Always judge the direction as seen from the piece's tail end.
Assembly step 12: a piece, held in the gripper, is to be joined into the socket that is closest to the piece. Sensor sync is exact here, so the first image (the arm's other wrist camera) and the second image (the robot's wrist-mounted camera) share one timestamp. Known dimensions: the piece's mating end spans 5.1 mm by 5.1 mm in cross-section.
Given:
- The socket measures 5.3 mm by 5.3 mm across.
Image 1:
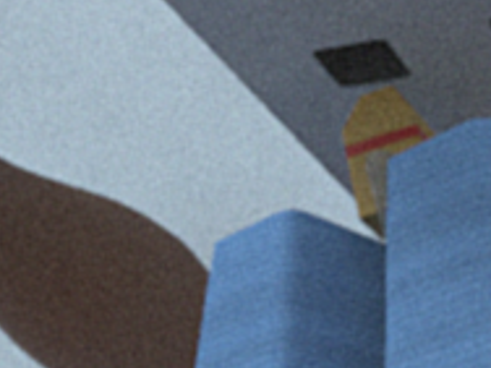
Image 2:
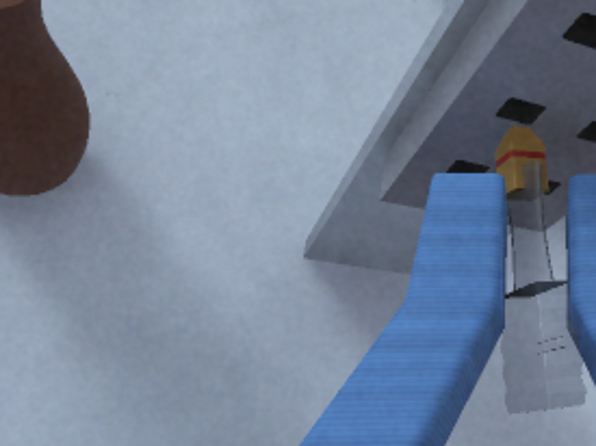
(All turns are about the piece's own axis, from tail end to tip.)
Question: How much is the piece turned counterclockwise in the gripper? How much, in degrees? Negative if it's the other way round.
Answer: -27
